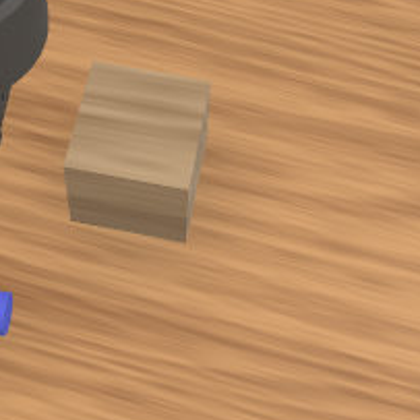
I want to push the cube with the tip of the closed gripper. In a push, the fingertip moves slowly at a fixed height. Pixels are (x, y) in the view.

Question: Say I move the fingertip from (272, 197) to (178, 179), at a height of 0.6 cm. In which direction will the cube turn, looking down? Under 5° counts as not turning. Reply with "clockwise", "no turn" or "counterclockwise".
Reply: no turn
